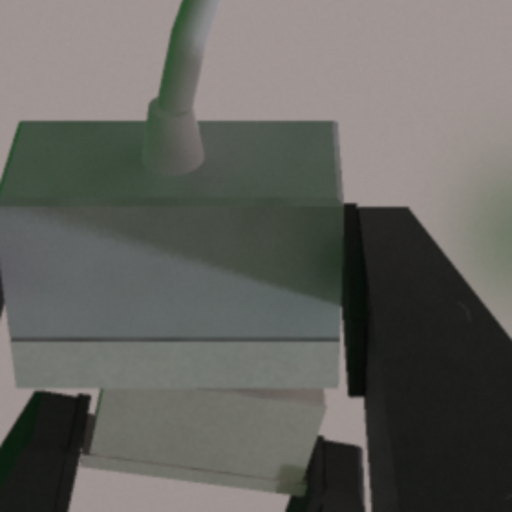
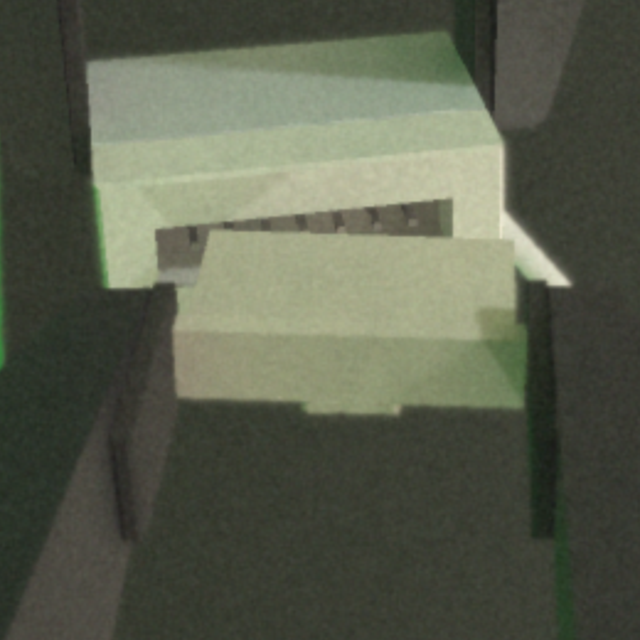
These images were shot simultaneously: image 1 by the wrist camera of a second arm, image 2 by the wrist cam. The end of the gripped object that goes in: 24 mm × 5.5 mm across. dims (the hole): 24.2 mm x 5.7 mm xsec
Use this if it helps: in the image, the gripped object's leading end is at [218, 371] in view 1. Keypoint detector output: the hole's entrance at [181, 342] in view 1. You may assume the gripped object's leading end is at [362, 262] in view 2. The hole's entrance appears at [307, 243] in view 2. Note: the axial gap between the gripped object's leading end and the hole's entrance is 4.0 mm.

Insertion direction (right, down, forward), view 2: [-0.21, -0.43, 0.88]
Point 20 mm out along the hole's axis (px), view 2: [344, 384]
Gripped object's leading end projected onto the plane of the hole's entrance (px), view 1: [218, 343]
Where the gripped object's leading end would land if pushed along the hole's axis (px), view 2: [354, 237]
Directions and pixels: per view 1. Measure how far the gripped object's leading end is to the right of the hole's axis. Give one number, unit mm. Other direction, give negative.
4
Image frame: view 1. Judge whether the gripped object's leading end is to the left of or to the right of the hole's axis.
Right
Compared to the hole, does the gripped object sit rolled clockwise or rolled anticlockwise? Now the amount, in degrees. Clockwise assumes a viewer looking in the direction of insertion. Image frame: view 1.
Clockwise, 2°
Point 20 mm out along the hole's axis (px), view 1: [188, 474]
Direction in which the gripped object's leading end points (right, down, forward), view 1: [0.22, -0.84, -0.50]
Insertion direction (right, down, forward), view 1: [0.00, -0.87, -0.49]
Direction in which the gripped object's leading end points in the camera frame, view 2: [0.01, -0.46, 0.89]
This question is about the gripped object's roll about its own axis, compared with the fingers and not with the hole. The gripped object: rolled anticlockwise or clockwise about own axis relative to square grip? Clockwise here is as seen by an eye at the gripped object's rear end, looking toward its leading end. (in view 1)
Clockwise
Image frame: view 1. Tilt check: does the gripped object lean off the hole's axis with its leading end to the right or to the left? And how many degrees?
Right, 13°
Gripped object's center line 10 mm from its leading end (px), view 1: [201, 434]
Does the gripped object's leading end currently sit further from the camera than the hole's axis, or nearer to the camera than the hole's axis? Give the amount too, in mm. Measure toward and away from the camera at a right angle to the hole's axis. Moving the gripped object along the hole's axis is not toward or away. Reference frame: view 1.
0 mm
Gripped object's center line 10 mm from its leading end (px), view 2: [354, 334]
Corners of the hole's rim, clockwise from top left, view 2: [154, 229], [452, 197], [452, 257], [159, 289]
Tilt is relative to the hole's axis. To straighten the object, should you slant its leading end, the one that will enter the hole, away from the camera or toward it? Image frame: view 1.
away
